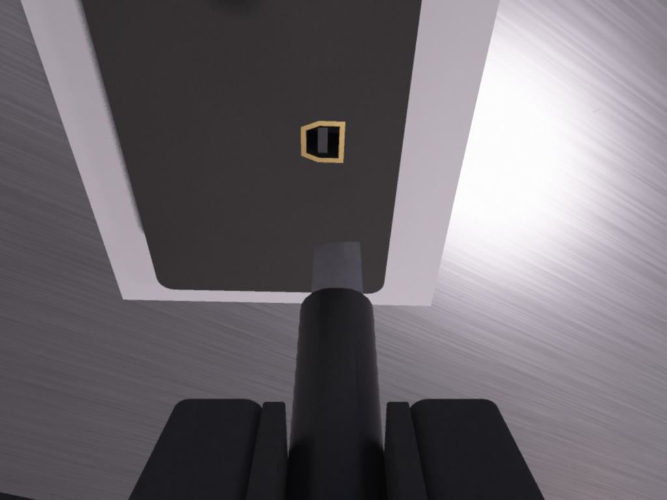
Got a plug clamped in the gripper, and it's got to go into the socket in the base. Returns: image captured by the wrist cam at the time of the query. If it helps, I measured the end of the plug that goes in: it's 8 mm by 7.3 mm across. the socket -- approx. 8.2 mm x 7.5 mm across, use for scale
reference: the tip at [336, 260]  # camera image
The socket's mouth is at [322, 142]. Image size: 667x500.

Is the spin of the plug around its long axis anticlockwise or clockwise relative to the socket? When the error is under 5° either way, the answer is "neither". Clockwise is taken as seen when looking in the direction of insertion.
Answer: neither
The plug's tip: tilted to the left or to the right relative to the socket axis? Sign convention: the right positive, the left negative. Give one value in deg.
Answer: 0
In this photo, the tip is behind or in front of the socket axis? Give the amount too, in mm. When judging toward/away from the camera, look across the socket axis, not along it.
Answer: in front, 2.1 mm
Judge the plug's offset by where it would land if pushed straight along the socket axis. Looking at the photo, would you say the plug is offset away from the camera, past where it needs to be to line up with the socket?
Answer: No
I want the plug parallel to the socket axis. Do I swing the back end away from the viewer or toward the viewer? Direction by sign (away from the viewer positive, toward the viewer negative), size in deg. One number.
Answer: 3
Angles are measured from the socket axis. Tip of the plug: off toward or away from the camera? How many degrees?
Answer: Away, 3°
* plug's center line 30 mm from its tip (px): [336, 420]
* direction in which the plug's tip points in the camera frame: [0.01, -0.62, 0.79]
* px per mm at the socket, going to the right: 4.4
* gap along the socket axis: 41.9 mm
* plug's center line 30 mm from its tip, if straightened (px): [338, 428]
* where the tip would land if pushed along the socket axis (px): [336, 134]
